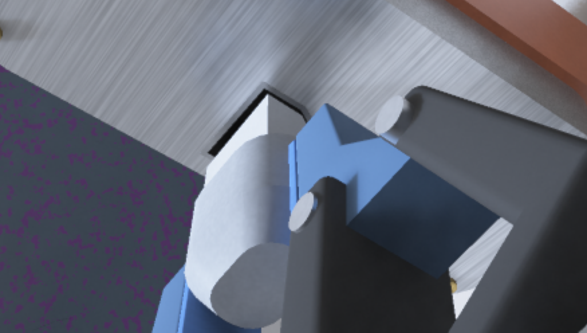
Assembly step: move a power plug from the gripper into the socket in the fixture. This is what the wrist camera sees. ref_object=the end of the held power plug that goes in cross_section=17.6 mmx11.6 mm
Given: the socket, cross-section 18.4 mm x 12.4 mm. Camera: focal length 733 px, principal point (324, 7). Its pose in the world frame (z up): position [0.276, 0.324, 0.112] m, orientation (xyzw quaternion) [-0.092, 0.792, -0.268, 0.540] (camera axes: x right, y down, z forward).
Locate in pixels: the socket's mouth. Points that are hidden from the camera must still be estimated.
(264, 138)
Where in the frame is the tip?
(265, 147)
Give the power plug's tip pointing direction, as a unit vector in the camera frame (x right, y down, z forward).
[-0.06, -0.39, 0.92]
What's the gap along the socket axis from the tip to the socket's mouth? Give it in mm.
3 mm
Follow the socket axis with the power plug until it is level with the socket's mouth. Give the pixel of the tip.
(267, 135)
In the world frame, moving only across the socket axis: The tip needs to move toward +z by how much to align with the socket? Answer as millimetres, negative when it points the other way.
0
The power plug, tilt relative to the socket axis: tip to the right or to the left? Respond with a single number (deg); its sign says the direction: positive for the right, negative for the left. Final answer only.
-5
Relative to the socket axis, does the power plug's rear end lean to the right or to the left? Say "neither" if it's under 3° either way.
Right
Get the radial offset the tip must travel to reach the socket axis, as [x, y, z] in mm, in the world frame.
[0.6, 0.6, -0.1]
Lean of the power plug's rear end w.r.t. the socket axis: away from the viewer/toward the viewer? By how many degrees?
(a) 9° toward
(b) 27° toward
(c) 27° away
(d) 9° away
a
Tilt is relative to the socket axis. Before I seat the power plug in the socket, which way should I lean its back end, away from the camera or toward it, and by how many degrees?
Away from the camera, by 9 degrees.
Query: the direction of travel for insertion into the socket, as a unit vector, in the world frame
[0.68, -0.74, 0.00]
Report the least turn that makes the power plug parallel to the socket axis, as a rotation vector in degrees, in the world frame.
[0, 0, -10]
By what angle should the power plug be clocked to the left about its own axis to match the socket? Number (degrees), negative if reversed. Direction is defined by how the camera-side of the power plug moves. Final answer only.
2
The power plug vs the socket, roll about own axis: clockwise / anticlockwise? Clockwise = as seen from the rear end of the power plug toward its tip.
Clockwise
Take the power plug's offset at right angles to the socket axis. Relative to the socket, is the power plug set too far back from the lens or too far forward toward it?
Too far forward toward the lens, 1 mm.
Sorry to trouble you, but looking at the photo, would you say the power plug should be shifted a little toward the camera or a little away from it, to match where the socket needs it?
away
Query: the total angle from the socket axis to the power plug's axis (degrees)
10
